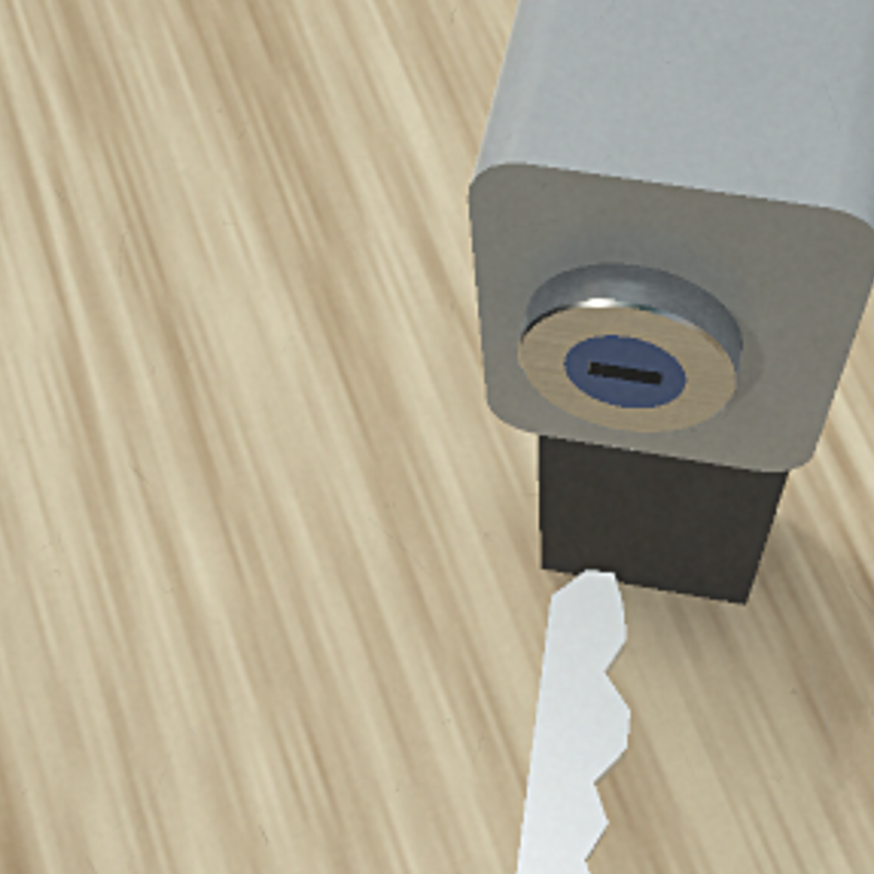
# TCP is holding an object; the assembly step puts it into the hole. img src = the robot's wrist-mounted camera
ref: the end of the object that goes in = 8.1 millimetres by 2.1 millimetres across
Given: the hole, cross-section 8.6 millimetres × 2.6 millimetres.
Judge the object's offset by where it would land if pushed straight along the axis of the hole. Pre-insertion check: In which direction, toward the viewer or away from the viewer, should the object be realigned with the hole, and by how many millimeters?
Away from the viewer, 23.2 mm

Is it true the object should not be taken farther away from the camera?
No

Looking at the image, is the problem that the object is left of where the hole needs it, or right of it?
It's right of it.

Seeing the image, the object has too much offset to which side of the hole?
The right

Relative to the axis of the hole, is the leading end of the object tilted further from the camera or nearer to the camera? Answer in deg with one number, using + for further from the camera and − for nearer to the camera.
6.6

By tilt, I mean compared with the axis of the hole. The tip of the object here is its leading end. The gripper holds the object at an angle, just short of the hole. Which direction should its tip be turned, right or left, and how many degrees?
Right, 4.8 degrees

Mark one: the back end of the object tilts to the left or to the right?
right
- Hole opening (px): (624, 373)
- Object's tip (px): (599, 578)
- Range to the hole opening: 16.2 cm
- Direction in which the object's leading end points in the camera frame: [0.12, -0.91, 0.39]
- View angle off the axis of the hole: 57.2 degrees
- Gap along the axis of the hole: 36.1 mm
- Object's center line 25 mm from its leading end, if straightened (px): (543, 843)
